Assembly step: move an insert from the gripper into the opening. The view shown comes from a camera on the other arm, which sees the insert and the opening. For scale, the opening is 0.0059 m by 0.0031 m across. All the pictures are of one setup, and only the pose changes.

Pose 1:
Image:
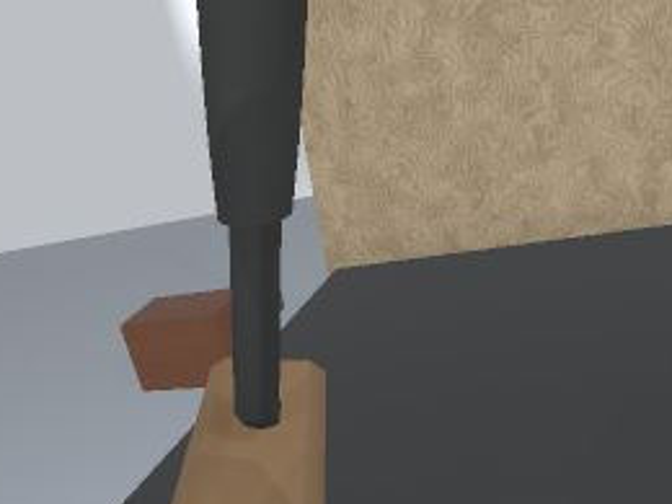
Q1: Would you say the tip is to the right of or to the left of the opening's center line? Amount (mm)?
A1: 0 mm

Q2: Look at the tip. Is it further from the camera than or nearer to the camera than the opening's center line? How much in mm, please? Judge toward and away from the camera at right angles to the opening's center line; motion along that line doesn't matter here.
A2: 3 mm nearer

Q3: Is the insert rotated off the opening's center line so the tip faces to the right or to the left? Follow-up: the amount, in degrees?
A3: 1 degree right

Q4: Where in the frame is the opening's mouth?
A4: (261, 411)

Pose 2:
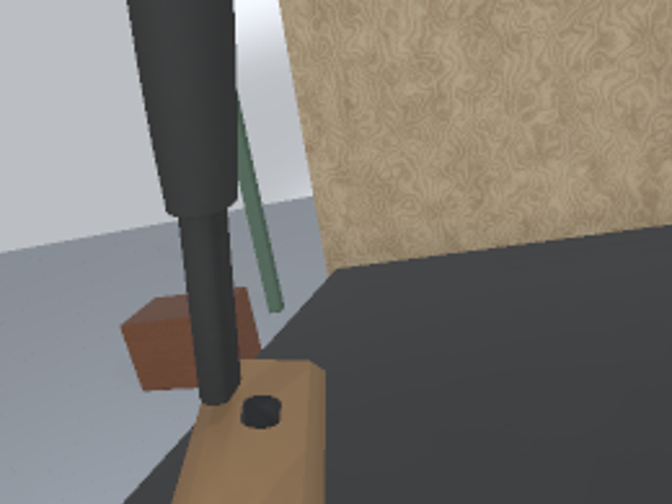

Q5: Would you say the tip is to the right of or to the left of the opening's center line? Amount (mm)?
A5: 3 mm left

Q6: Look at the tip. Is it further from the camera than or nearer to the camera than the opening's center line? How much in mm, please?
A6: 1 mm nearer

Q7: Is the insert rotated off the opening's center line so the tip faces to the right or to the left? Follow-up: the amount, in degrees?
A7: 4 degrees right

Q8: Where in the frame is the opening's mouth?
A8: (261, 411)

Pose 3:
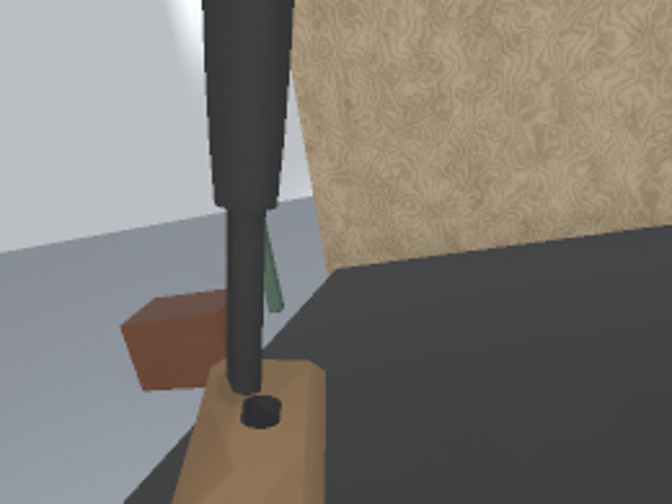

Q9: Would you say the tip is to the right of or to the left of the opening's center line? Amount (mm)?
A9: 1 mm left

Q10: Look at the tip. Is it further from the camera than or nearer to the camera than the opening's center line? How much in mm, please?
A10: 3 mm further

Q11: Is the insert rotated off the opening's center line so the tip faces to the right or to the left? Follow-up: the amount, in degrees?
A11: 1 degree left

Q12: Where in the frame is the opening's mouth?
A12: (261, 411)

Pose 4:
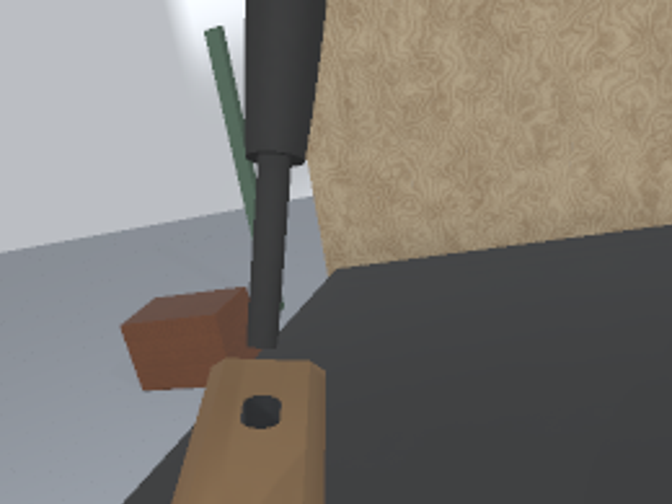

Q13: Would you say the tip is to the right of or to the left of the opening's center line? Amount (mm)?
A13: 0 mm

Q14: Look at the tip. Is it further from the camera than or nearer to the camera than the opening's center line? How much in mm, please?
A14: 4 mm further

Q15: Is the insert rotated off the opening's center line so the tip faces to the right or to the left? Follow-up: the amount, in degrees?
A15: 3 degrees left

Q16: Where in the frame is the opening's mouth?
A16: (261, 411)

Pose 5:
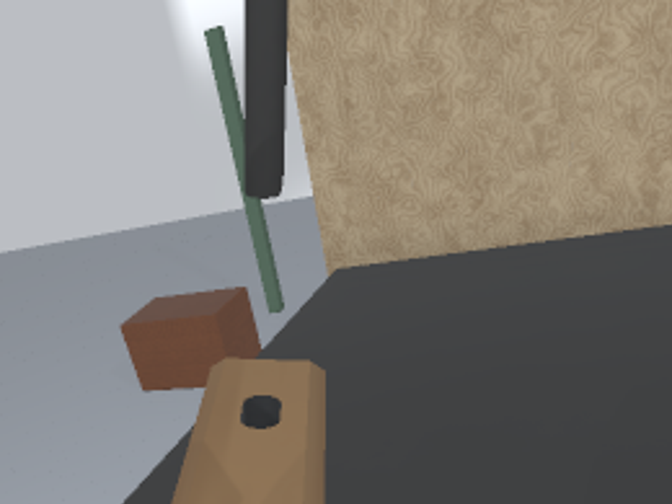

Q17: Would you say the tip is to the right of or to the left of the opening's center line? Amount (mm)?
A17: 0 mm

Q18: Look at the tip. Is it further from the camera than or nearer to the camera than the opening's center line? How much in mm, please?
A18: 0 mm

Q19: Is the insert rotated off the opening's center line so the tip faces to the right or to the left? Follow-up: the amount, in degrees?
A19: 0 degrees

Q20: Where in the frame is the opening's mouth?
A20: (261, 411)

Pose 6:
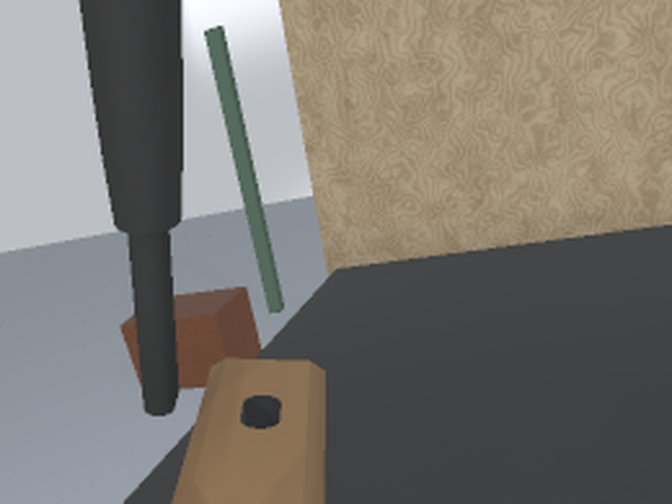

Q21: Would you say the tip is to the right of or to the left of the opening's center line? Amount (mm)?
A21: 8 mm left

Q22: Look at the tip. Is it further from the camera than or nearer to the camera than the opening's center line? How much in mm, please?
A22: 1 mm further

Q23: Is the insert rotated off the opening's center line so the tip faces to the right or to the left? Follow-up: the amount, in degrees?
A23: 0 degrees

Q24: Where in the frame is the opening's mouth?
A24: (261, 411)
